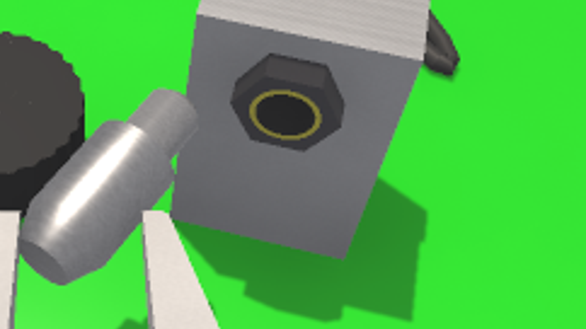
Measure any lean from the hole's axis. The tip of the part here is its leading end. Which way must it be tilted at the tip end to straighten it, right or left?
left

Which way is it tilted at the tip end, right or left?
right

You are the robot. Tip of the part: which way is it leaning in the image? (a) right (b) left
a

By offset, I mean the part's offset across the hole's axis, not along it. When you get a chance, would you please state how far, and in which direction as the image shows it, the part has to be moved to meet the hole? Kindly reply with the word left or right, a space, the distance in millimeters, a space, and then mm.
right 19 mm

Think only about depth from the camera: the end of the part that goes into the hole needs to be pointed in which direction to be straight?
Away from the camera
